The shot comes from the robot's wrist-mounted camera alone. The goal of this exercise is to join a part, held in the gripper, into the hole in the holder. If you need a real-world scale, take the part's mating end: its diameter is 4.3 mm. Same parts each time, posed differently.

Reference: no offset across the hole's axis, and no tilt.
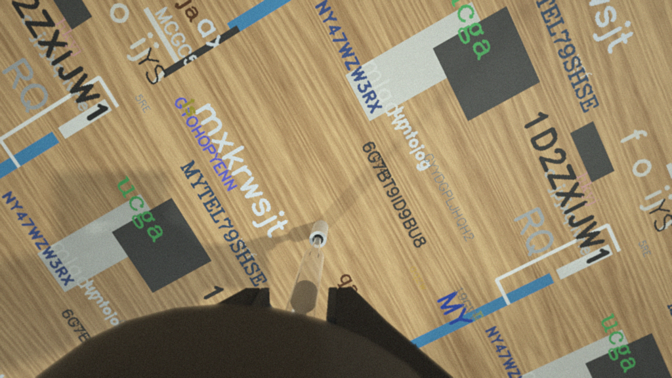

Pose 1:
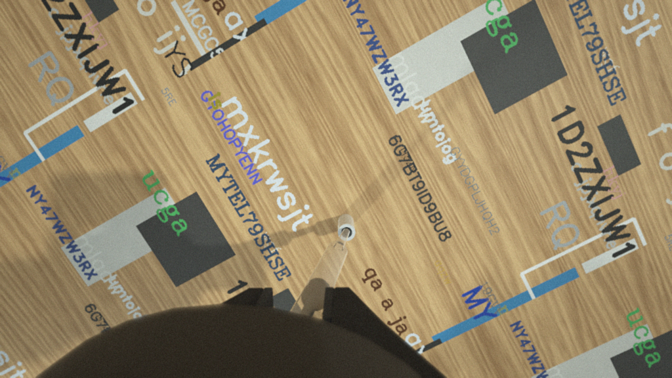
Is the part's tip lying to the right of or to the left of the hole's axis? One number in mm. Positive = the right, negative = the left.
-0.1
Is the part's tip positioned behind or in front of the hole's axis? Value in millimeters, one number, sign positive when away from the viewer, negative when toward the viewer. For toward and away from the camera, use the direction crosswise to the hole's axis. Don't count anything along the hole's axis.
-1.3
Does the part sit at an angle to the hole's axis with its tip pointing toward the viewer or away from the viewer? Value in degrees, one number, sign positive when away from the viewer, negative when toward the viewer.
-3.6
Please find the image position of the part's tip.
(346, 231)
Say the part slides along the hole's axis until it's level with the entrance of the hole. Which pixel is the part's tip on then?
(346, 230)
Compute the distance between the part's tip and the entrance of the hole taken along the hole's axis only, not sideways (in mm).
2.7

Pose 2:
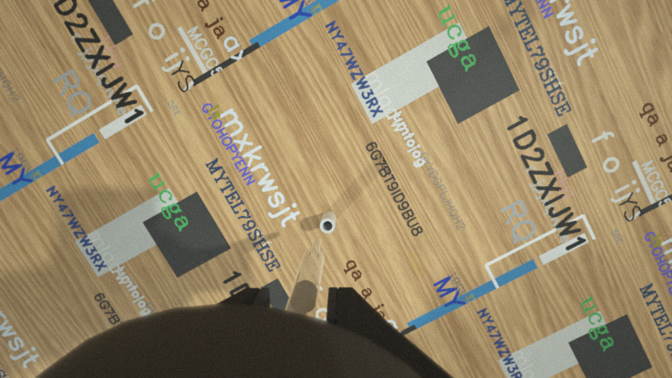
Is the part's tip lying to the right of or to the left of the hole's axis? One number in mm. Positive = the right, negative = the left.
-4.0
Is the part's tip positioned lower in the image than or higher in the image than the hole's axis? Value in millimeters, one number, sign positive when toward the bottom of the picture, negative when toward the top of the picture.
1.9
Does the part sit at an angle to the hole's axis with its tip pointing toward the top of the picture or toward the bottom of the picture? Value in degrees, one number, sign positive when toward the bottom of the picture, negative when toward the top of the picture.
-2.1
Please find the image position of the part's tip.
(317, 240)
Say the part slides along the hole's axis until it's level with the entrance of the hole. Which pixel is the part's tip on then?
(320, 229)
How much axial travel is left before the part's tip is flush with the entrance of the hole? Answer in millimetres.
Hard to tell when looking along the axis: about 15 to 34 mm. A side view would settle it.
